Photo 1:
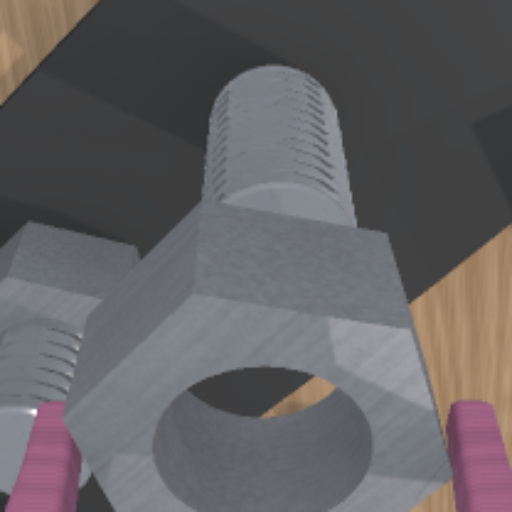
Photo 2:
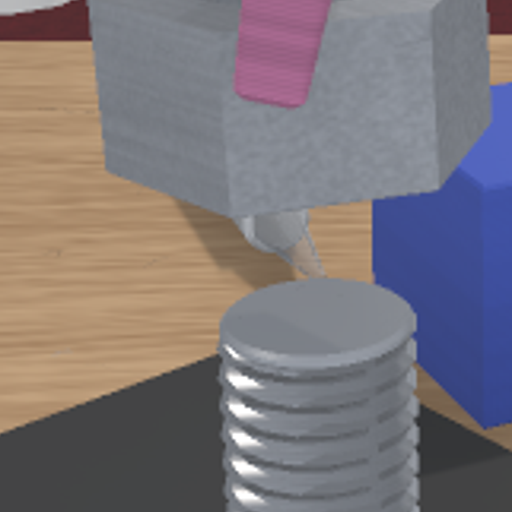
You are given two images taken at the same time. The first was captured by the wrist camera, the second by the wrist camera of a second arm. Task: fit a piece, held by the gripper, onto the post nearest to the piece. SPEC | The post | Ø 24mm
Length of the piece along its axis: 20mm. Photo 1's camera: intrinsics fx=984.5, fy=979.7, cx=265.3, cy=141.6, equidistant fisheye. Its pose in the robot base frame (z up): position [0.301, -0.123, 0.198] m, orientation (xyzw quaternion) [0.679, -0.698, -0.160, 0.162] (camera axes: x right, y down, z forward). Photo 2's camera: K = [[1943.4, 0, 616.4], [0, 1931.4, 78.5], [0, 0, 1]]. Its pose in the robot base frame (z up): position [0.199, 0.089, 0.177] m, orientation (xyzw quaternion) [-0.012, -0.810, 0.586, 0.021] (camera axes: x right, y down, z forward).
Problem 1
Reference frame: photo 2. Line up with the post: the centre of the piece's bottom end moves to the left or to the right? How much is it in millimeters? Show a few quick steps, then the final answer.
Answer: Leading end at x=304, y=148, post at x=317, y=315
Gap along the axis ≈ 22.4 mm
Pushed straight on, it lands at x=310, y=324
Its miss has a component of 6.7 px to the left
Scale that way ≈ 8.52 px/mm
Offset = 6.7 / 8.52 = 0.8 mm
Answer: right, 0.8 mm
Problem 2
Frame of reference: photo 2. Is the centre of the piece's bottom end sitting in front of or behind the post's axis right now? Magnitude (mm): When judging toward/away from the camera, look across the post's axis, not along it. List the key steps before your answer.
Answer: Photo 2: leading end at x=304, y=148, post at x=317, y=315
Photo 1: leading end at x=261, y=345, post at x=278, y=253
Let g be the gap along the axis, d the offset away from photo 2's camera, and s the offset to the right in photo 2
s ≈ -0.8 mm
In photo 2 it looks 19.2 mm out along the axis: 0.91 g + 0.42 d = 19.2
In photo 1 it looks -2.7 mm across the axis (right is positive): 0.99 d + 0.1 s = -2.7
Solving: g = 22.3 mm, d = -2.6 mm
Answer: in front, 2.6 mm
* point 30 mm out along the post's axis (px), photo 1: x=283, y=386
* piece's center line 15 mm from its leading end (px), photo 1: x=262, y=421
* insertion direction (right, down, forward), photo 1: [-0.01, -0.44, 0.90]
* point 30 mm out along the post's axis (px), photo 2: x=309, y=78
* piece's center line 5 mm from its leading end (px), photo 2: x=301, y=107
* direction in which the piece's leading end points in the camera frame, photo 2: [0.02, 0.95, 0.31]
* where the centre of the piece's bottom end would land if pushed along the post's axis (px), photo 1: x=260, y=250
